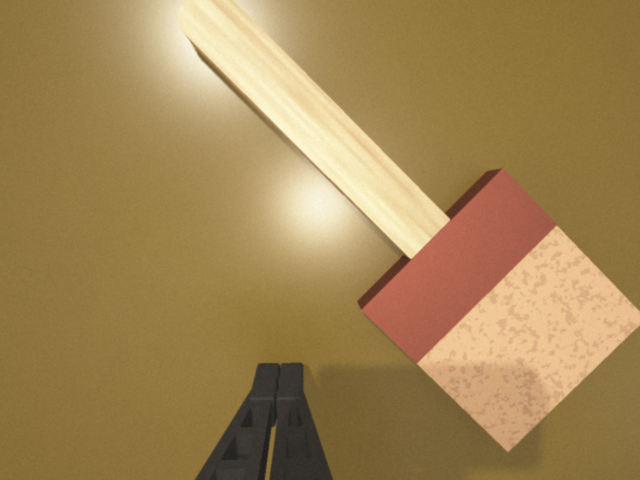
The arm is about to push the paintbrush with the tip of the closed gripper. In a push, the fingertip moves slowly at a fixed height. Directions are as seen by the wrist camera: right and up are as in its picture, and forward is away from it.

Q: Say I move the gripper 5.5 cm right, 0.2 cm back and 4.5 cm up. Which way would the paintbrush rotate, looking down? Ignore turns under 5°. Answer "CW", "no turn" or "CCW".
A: no turn

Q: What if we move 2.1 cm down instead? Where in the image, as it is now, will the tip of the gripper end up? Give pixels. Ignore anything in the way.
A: [280, 437]
